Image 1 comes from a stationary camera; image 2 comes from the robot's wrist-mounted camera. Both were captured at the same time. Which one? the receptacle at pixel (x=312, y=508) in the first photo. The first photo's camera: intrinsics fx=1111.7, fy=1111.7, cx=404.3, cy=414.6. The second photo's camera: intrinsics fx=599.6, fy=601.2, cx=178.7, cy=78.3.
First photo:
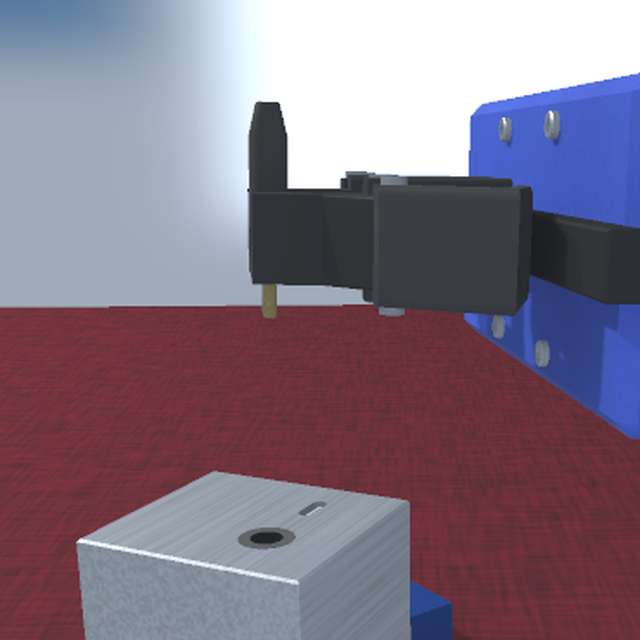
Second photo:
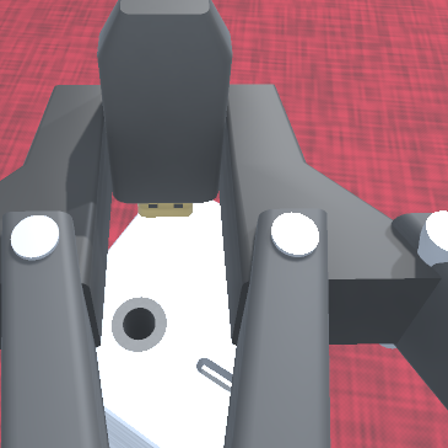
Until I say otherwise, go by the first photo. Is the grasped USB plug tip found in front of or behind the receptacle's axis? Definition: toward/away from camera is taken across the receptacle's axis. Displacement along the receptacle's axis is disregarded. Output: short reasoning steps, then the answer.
The first photo: leading end at [269, 315], receptacle at [312, 508]
The second photo: leading end at [165, 211], receptacle at [217, 374]
Let g be the gap along the axis, d the offset away from the first photo's camera, and s the offset to the right in the first photo
s ≈ -7.3 mm
In the first photo it looks 37.5 mm out along the axis: 0.94 g + 0.34 d + 0.01 s = 37.5
In the second photo it looks -9.0 mm across the axis (right is positive): 1.0 d + 0.07 s = -9.0
Solving: g = 43.0 mm, d = -8.5 mm
Answer: In front

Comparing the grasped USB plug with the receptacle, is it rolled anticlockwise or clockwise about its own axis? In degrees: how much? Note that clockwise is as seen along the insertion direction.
Anticlockwise, 34°

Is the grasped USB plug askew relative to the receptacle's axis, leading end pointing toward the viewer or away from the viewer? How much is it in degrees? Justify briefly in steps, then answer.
If it were straight, the grasped USB plug would be seen about 80° from end-on
It's seen about 82° from end-on
Its back end leans 82 - 80 = 2° away from the viewer, so its leading end points toward the viewer
Answer: Toward, 2°

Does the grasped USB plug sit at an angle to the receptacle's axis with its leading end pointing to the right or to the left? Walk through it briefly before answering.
Leading end at [269, 315]
30 mm back along its center line: [267, 155]
If it were straight, that would be at [262, 156]
The difference has a component of 4.6 px to the right
At about 5.39 px/mm, that's 4.6 / 5.39 = 0.9 mm
Its back end leans asin(0.9 / 30) = 2° that way, so its leading end points to the left
Answer: Left
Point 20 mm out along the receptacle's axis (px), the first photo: [309, 417]
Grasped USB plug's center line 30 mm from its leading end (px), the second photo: [165, 67]
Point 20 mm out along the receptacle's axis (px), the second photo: [219, 328]
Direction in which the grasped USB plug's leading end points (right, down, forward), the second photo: [-0.01, 0.71, 0.71]
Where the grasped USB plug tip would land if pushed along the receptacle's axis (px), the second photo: [174, 335]
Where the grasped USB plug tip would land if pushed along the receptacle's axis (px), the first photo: [277, 524]

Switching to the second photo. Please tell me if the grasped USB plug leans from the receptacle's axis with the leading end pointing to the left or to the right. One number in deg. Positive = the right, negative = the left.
-2

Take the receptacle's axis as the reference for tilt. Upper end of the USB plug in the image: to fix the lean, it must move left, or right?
left
